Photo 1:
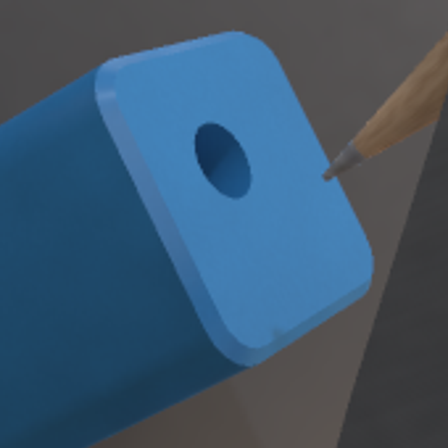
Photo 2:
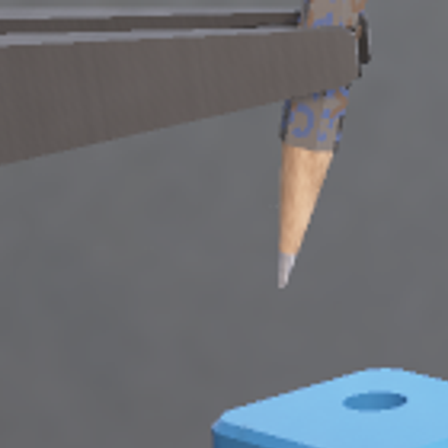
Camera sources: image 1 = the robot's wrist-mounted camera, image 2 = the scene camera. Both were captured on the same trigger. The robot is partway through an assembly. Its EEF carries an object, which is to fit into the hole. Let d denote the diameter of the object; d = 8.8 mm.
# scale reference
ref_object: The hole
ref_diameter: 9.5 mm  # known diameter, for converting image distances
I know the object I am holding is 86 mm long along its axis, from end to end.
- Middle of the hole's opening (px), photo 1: [223, 160]
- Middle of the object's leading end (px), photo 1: [324, 178]
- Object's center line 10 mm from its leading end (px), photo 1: [397, 119]
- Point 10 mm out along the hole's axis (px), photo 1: [291, 122]
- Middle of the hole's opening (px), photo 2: [375, 401]
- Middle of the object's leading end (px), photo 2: [281, 286]
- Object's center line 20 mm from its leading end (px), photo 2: [307, 147]
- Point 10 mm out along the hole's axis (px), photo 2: [371, 333]
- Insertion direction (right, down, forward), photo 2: [0.04, 0.90, 0.43]
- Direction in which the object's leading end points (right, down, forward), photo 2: [-0.20, 0.89, 0.41]
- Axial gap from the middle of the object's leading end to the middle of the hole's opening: 16.6 mm
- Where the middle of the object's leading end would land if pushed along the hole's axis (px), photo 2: [288, 400]
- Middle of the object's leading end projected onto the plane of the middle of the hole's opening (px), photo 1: [203, 242]
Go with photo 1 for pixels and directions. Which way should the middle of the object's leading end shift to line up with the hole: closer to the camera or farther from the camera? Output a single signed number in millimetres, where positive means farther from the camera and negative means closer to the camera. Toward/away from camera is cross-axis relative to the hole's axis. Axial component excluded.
10.6
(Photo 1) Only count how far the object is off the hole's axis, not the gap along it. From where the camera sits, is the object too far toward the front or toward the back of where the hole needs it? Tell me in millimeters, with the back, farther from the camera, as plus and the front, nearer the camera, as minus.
-10.6 mm
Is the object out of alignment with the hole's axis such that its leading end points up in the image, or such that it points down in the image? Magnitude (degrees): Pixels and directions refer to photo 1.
10° down
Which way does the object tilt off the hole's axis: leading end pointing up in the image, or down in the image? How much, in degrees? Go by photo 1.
10° down
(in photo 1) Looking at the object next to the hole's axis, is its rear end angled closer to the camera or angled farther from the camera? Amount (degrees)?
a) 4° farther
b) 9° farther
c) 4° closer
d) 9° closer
b
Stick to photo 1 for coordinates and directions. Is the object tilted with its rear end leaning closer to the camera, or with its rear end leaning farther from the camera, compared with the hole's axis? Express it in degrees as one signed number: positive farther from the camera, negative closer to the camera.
9
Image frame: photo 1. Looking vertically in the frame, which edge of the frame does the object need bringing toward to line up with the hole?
The top edge
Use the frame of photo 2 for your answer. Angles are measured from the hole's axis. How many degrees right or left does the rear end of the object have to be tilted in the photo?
14° left.
